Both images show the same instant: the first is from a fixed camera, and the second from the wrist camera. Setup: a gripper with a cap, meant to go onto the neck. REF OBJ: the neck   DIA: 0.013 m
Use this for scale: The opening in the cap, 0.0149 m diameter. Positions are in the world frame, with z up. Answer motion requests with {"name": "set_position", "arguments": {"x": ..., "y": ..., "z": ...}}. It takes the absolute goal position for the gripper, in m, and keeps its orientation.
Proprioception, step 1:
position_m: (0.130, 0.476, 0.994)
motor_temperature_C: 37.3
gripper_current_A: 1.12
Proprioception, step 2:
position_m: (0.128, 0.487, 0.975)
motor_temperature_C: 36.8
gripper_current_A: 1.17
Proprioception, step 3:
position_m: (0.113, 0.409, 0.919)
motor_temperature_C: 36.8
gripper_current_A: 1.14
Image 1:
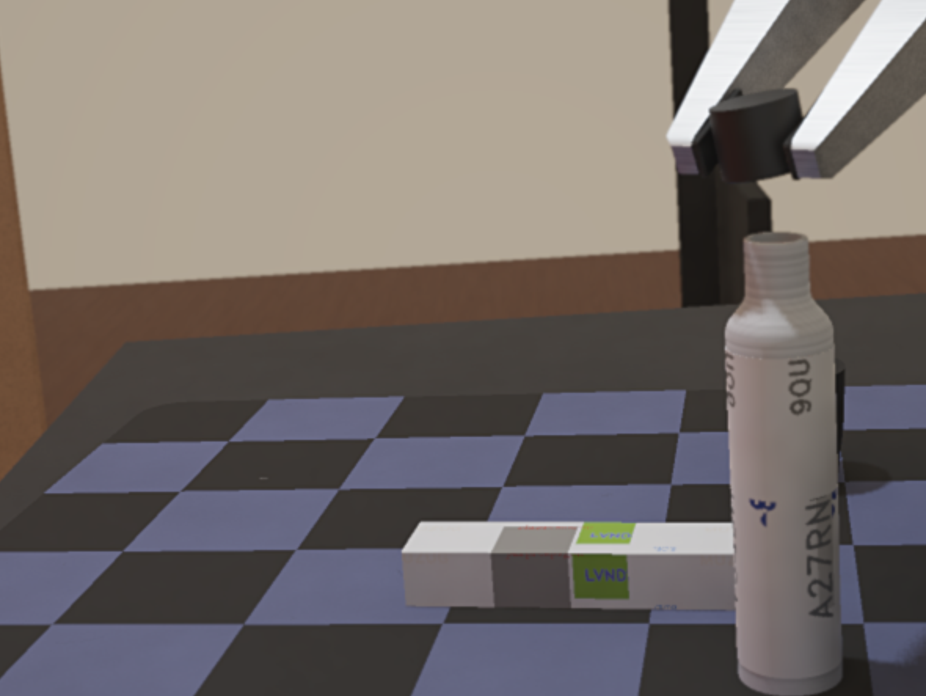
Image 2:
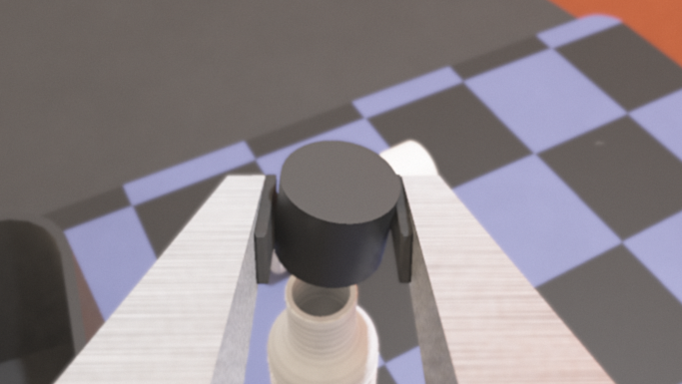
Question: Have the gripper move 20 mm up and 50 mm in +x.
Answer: {"name": "set_position", "arguments": {"x": 0.163, "y": 0.409, "z": 0.939}}
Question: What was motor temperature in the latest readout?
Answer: 36.8 C
